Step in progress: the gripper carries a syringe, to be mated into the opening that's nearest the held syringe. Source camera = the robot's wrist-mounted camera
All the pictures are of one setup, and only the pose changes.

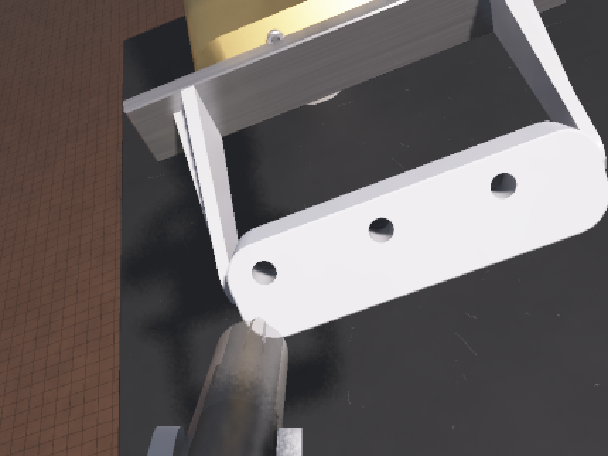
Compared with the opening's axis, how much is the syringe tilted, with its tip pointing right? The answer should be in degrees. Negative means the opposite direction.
0
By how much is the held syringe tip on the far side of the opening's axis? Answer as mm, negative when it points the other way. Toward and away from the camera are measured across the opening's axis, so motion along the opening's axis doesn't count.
2.5

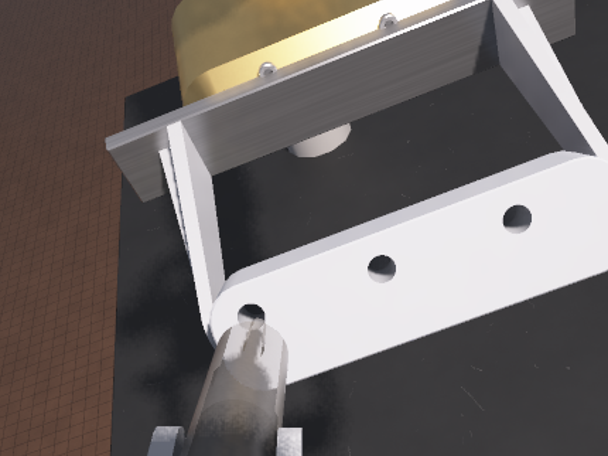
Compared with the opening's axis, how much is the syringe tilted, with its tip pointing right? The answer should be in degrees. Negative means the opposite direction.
-1

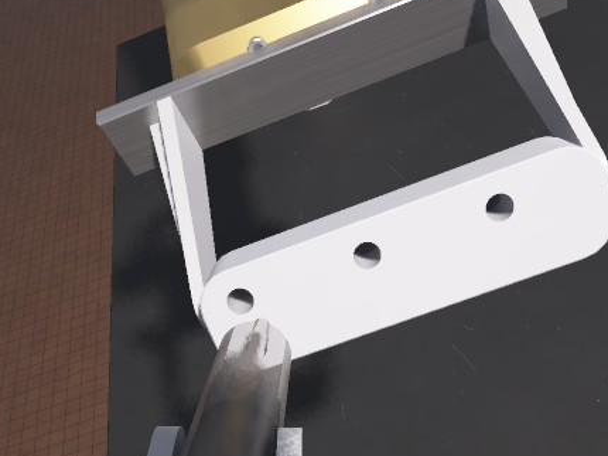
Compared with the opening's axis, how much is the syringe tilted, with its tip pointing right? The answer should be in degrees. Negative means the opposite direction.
1

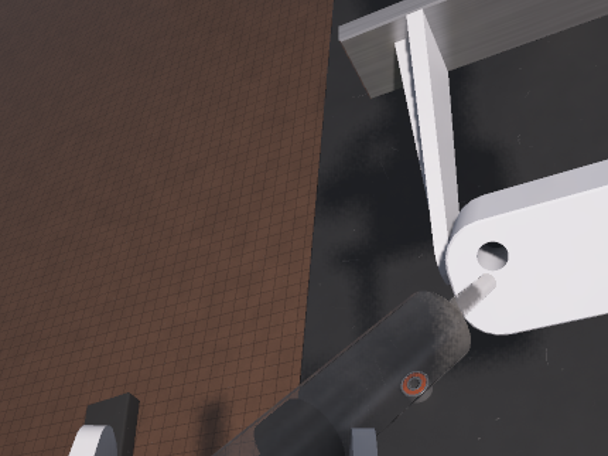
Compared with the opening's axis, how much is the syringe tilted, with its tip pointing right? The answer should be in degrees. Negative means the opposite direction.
28
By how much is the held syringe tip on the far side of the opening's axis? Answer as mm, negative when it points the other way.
0.5

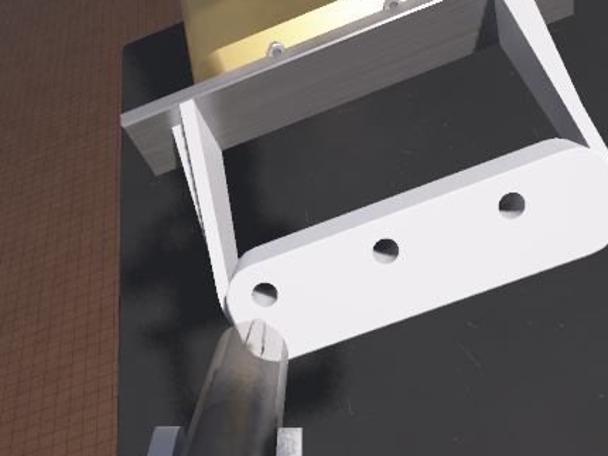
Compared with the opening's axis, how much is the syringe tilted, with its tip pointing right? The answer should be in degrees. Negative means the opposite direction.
0
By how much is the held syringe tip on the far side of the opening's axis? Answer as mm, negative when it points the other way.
0.0

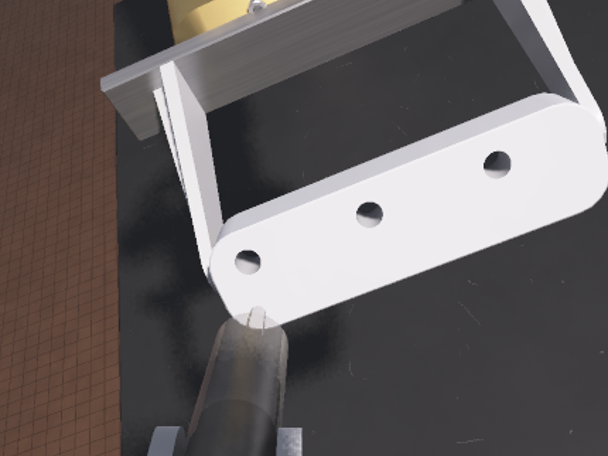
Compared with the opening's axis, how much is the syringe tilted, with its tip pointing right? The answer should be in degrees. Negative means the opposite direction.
0
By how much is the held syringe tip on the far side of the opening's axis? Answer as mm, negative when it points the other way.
2.8
